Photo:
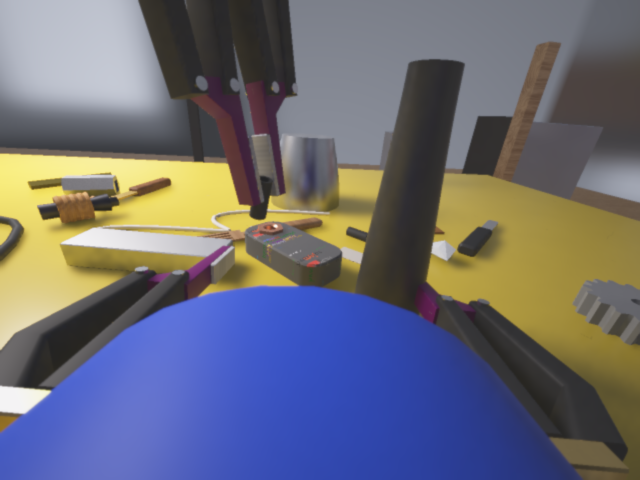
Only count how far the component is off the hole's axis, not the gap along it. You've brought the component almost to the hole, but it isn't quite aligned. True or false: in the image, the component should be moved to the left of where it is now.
False

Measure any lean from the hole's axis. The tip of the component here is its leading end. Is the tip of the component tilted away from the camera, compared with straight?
Yes

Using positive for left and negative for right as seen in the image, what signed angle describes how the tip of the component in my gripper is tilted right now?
10°

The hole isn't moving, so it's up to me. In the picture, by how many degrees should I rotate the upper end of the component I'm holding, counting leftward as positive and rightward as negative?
10°

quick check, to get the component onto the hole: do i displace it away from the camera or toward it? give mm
away from the camera, 58.5 mm
